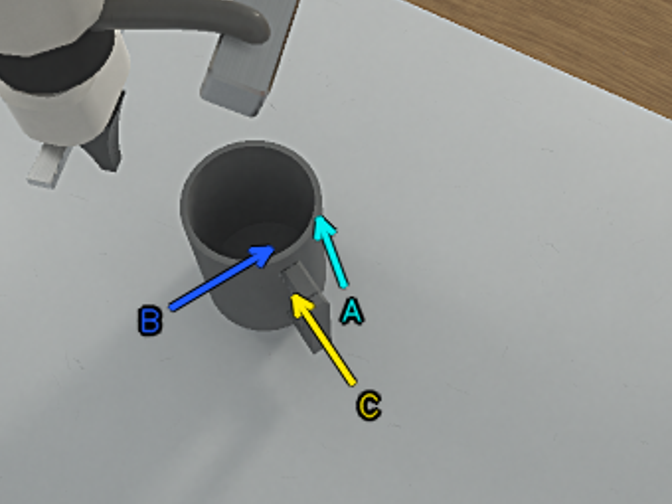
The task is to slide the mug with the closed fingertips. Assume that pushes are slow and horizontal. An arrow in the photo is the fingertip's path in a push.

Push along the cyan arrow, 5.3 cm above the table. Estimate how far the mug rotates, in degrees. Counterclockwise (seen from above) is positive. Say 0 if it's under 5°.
36
